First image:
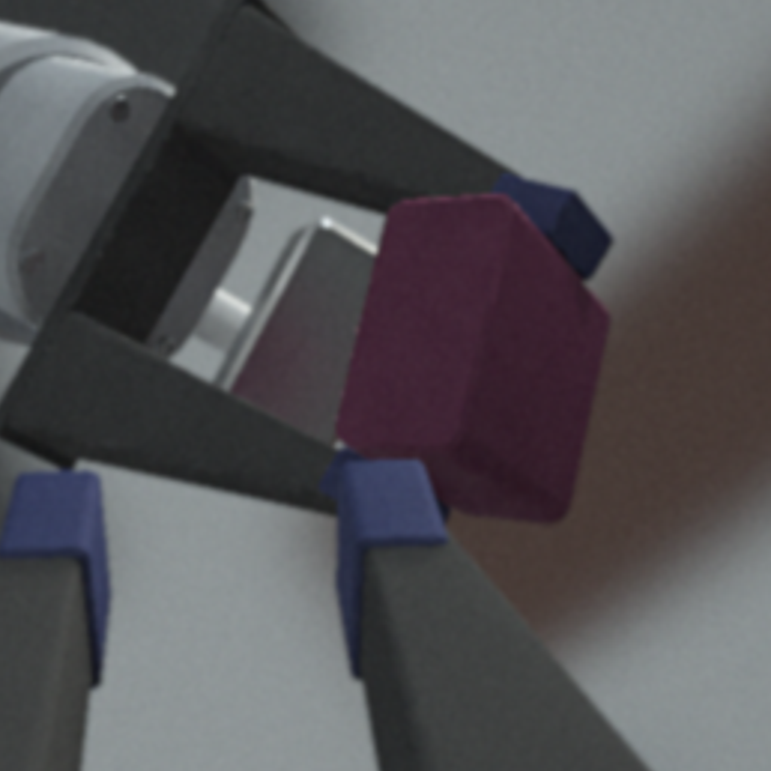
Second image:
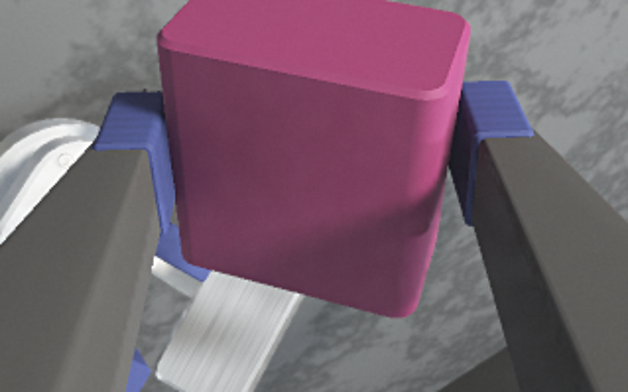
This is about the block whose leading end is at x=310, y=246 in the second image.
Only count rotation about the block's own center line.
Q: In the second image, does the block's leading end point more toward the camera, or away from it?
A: Away

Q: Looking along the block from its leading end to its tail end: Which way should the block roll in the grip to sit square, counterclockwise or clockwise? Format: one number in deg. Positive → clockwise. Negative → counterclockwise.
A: 19

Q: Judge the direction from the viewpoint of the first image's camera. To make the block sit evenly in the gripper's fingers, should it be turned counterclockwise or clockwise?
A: Clockwise
